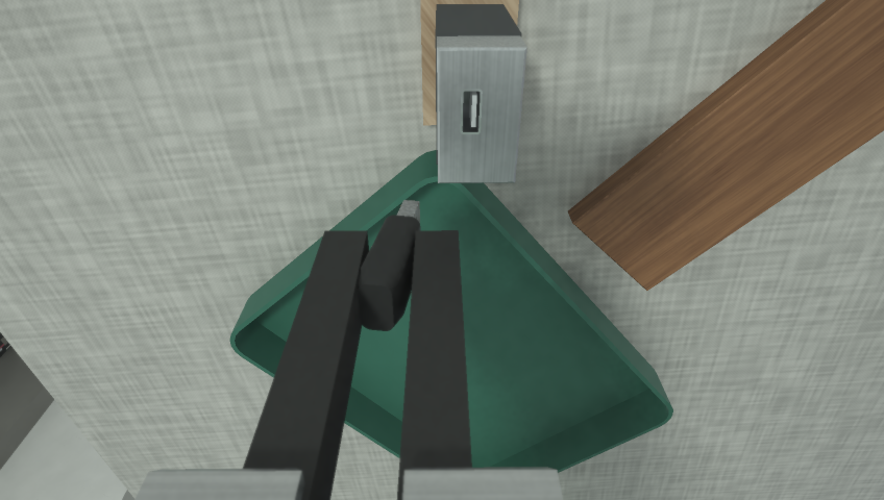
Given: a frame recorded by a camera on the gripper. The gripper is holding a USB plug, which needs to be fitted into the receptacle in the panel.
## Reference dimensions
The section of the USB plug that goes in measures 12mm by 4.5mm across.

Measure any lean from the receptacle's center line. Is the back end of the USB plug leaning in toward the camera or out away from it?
toward
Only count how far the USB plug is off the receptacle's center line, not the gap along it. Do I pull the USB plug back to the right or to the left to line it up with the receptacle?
right
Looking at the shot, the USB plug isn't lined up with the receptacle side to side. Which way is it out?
Left
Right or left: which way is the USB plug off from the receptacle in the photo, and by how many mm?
Left, 17.2 mm
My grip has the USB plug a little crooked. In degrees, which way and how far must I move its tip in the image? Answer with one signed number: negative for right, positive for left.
8°
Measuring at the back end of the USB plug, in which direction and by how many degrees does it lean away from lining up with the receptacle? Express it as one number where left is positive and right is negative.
+8°
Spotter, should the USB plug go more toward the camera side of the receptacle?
Yes
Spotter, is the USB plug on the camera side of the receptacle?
No
